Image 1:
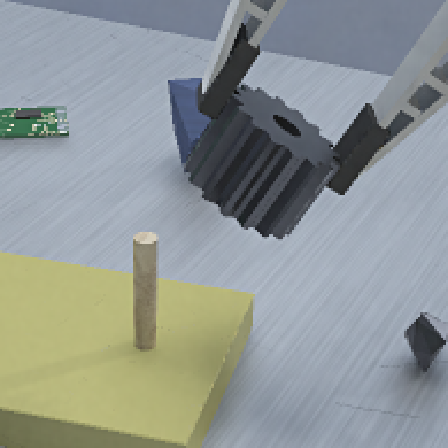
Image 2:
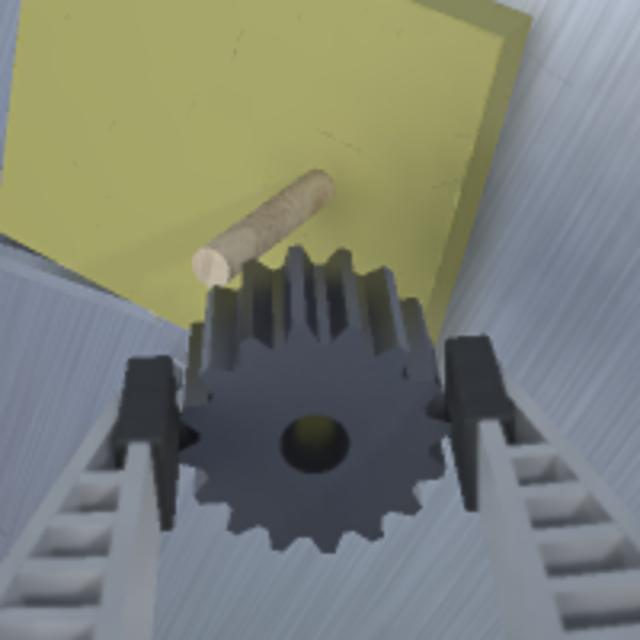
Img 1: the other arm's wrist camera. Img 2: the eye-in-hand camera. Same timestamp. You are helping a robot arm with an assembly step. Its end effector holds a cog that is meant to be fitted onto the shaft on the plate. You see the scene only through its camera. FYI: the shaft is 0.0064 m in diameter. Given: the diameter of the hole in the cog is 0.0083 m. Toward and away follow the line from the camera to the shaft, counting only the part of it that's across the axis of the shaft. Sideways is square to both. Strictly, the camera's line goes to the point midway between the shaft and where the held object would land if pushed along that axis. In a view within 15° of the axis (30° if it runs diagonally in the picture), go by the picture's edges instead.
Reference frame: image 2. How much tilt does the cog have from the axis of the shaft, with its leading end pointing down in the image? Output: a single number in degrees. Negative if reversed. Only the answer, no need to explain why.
-20
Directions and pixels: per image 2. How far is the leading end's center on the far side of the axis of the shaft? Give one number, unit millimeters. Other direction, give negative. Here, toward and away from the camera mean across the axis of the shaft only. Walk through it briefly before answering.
Image 2: leading end at [309, 357], shaft at [210, 268]
Image 1: leading end at [238, 196], shaft at [145, 237]
Let g be the gap along the axis, d the offset away from image 2's camera, and s the offset downward in image 2
s ≈ 18.1 mm
In image 2 it looks -3.3 mm out along the axis: 0.66 g + 0.75 d - 0.05 s = -3.3
In image 1 it looks 10.2 mm out along the axis: 0.88 g - 0.32 d - 0.35 s = 10.2
Solving: g = 13.4 mm, d = -14.9 mm
Answer: -14.9
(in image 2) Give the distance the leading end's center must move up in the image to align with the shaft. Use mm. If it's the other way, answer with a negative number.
+18.1
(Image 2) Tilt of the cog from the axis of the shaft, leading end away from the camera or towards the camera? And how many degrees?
23° away
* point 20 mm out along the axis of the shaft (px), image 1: [145, 165]
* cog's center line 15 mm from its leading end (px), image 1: [272, 148]
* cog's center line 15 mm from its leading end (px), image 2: [313, 416]
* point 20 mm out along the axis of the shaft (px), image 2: [131, 326]
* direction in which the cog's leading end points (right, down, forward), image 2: [-0.01, -0.34, 0.94]
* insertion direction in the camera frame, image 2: [0.49, -0.33, 0.80]
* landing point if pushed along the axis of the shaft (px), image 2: [355, 313]
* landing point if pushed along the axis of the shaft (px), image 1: [235, 244]
